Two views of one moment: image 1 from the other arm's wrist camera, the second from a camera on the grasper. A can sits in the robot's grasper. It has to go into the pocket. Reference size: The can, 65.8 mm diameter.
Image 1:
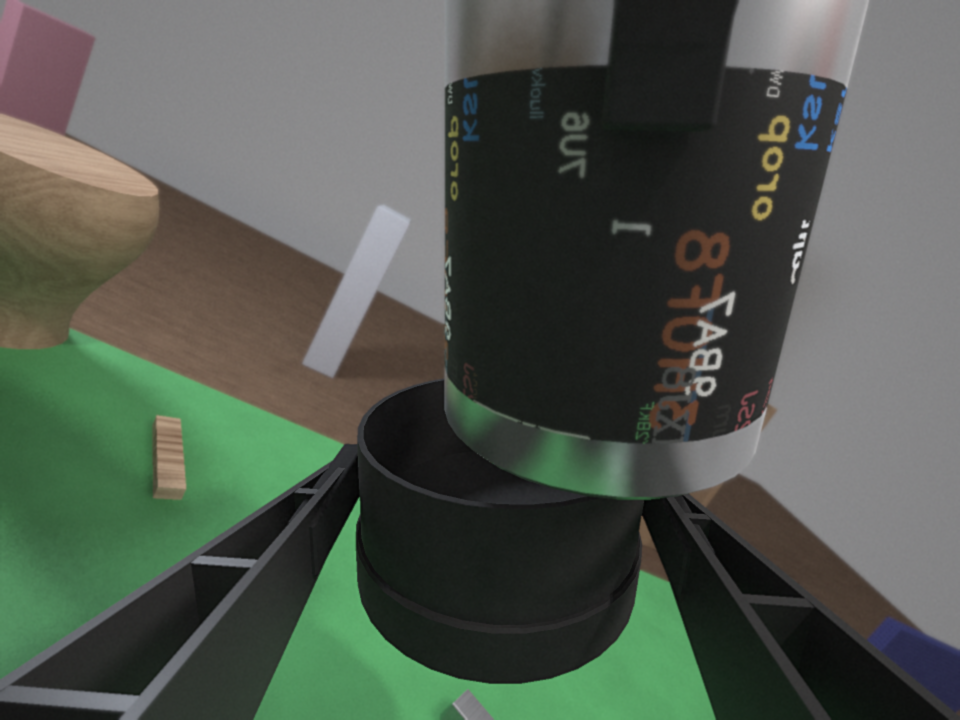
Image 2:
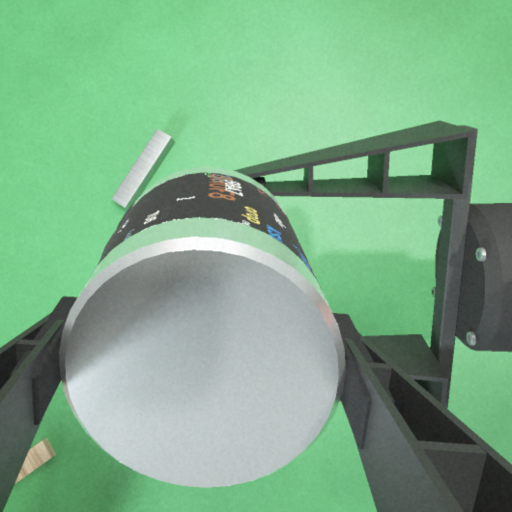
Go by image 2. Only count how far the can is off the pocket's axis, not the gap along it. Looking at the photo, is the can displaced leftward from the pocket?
No
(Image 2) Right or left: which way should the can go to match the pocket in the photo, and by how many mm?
Left, 5.9 mm
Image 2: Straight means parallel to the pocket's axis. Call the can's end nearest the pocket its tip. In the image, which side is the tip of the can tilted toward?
Left
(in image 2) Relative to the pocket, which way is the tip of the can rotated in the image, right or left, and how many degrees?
Left, 3.0 degrees
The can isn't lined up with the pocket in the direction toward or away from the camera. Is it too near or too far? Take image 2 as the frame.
Too near
